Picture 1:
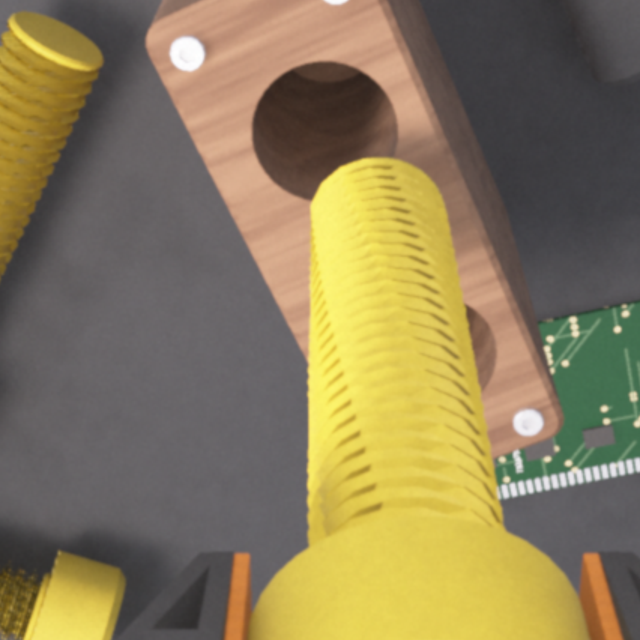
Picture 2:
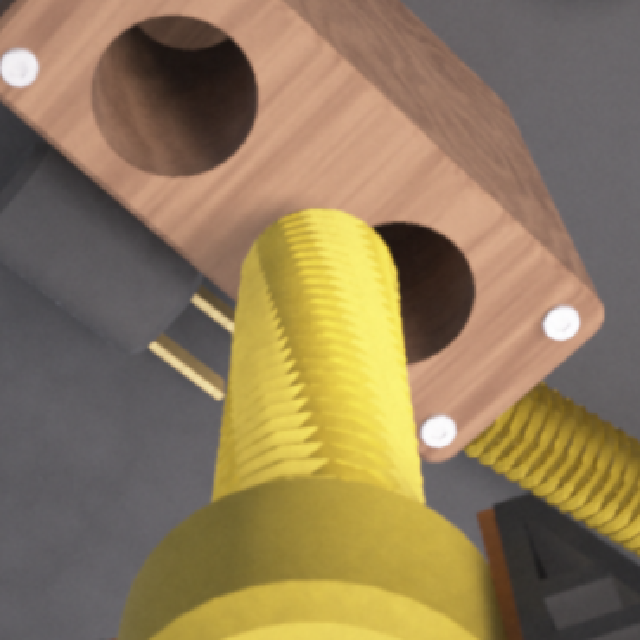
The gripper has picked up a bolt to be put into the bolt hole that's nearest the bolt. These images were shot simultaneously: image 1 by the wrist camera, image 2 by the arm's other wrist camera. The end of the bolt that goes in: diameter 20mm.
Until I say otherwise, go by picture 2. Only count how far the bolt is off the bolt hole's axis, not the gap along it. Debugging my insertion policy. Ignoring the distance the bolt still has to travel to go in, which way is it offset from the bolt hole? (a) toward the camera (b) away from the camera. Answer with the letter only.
a
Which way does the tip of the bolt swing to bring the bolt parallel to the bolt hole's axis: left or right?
Left
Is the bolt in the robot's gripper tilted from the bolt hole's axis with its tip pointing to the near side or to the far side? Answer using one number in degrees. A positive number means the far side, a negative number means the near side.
4
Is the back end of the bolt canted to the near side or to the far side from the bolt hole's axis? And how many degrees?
4° to the near side
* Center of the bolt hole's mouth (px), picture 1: (324, 133)
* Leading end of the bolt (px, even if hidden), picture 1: (378, 217)
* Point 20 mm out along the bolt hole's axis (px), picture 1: (323, 182)
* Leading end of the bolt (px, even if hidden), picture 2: (318, 278)
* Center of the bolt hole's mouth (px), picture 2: (395, 295)
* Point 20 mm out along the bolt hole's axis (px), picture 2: (409, 362)
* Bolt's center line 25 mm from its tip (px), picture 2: (317, 352)
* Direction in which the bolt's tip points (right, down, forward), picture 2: [0.05, -0.39, 0.92]
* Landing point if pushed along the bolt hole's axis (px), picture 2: (315, 254)
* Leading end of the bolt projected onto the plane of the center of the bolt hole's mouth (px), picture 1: (377, 196)
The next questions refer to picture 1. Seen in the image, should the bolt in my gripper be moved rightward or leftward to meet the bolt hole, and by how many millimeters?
Leftward, 7 mm
